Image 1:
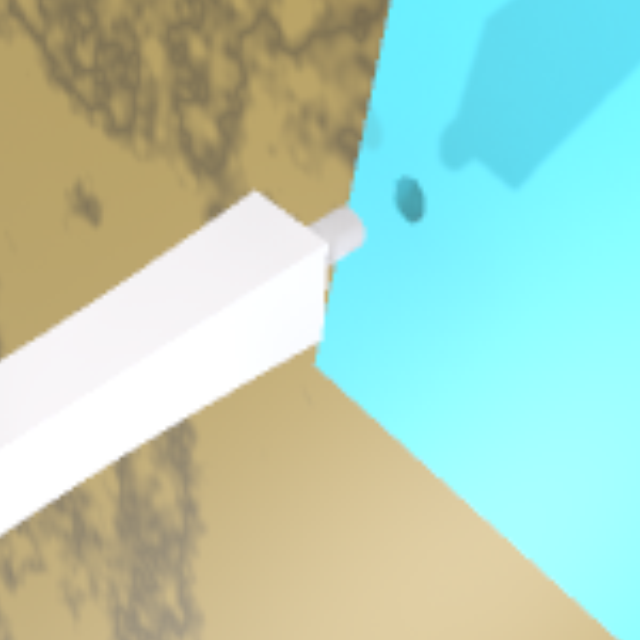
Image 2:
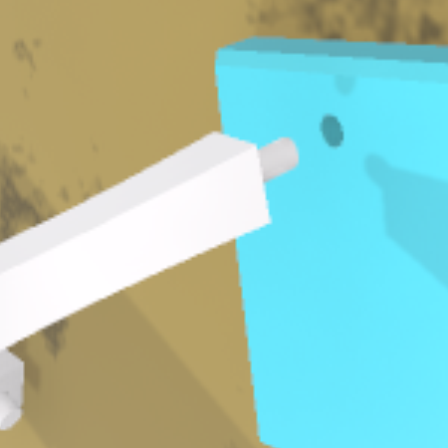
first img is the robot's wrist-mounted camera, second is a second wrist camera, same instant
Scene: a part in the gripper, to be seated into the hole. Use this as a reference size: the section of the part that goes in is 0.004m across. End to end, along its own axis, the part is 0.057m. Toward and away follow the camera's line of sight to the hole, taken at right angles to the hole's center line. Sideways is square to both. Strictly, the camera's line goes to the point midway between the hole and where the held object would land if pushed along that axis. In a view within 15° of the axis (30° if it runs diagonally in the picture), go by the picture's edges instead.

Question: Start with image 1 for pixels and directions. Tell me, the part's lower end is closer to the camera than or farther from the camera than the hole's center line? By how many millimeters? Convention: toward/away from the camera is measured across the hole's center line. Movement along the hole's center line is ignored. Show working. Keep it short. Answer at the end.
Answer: Image 1: tip at [351, 225], hole at [408, 199]
Image 2: tip at [290, 151], hole at [331, 131]
Let g be the gap along the axis, d the offset away from image 1's camera, and s the offset downward in image 1
s ≈ 0.0 mm
In image 1 it looks 5.1 mm out along the axis: 0.83 g + 0.56 d = 5.1
In image 2 it looks 0.0 mm across the axis (down is positive): -0.9 d + 0.44 s = 0.0
Solving: g = 6.1 mm, d = 0.0 mm
So: 0.0 mm

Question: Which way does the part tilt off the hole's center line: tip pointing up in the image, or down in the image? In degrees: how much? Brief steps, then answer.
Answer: Tip at [351, 225]
20 mm back along its center line: [124, 368]
If it were straight, that would be at [118, 333]
The difference has a component of 35.4 px down in the image
At about 13.02 px/mm, that's 35.4 / 13.02 = 2.7 mm
Its tail end leans asin(2.7 / 20) = 8° that way, so its tip points up in the image
So: up, 8°
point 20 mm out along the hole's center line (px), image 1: [198, 296]
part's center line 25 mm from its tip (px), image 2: [60, 265]
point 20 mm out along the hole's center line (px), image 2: [181, 205]
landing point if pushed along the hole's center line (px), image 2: [331, 131]
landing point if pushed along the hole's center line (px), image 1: [408, 199]
